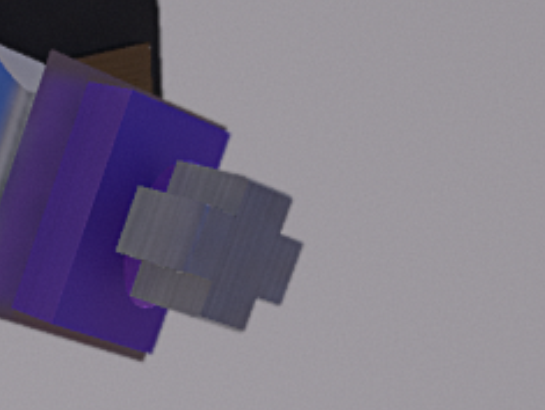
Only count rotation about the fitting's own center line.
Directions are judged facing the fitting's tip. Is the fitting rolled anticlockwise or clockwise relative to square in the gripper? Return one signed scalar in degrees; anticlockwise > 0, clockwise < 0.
-28

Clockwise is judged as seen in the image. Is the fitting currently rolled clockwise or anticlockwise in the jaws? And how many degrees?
28 degrees clockwise

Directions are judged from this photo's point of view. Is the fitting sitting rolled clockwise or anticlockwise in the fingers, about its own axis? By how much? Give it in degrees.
28 degrees clockwise
